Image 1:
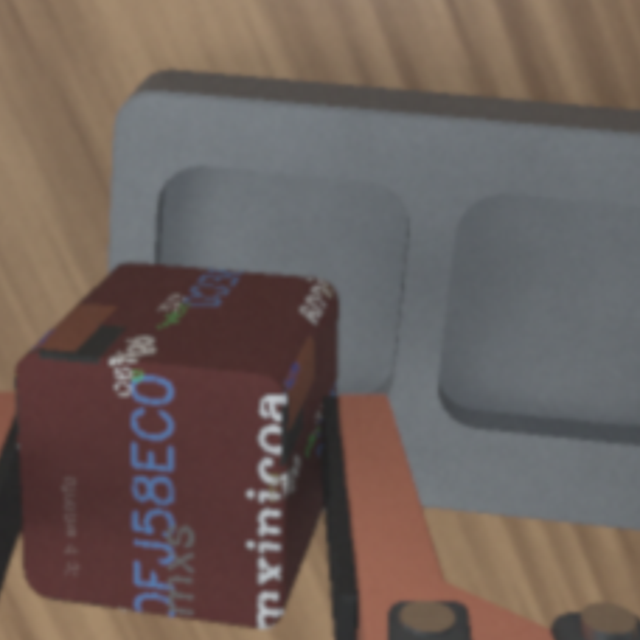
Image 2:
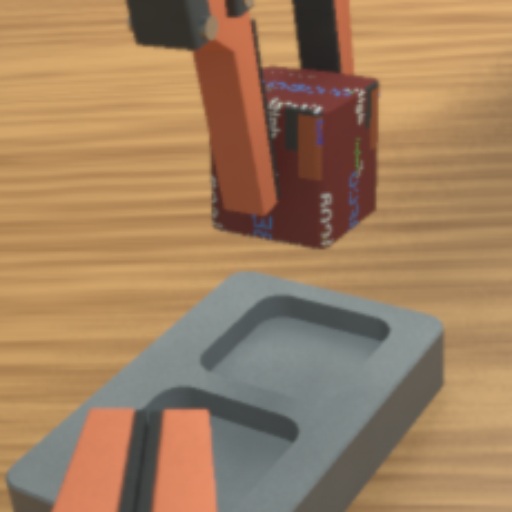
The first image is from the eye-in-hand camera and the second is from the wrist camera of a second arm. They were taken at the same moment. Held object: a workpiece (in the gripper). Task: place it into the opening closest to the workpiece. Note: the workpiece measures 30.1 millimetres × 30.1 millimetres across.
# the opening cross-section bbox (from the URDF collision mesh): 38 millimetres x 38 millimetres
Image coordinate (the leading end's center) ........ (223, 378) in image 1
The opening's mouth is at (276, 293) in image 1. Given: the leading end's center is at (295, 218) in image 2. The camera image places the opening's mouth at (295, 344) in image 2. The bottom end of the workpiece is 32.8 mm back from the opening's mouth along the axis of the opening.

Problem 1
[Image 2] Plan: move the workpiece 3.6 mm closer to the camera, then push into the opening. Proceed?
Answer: Not yet. Swing the workpiece's back end 4 degrees left and 7 degrees closer to the camera, pivoting on its leading end. Turn it 4 degrees clockwise, as seen from its back end. Then make that move, and guide it straight in.
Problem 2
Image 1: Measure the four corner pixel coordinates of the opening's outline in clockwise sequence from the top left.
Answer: (159, 161), (414, 185), (389, 420), (147, 394)
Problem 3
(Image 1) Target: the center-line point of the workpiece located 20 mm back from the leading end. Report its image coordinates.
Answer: (179, 445)
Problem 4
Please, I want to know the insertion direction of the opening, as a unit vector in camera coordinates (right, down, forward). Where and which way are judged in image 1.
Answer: [0.09, -0.29, 0.95]
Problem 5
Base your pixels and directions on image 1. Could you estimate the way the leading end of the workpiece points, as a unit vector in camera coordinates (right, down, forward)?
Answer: [0.23, -0.27, 0.93]
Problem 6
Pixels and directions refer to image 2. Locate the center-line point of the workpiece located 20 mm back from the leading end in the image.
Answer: (295, 137)
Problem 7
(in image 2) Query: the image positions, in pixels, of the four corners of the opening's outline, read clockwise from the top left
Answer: (188, 365), (269, 290), (400, 323), (325, 407)
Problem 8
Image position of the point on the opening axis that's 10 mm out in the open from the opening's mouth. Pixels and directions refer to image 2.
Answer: (292, 309)
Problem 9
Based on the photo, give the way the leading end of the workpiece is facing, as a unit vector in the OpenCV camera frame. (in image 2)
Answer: [0.03, 0.93, 0.38]
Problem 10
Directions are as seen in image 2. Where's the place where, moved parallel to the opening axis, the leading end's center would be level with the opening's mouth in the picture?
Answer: (304, 335)
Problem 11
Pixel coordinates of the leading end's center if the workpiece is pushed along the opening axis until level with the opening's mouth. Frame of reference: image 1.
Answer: (248, 290)
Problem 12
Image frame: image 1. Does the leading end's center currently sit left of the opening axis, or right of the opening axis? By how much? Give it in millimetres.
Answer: 4.3 mm left
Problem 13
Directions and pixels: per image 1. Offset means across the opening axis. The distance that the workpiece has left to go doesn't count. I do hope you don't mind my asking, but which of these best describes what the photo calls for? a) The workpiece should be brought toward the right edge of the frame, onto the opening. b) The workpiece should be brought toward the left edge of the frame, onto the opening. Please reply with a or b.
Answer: a
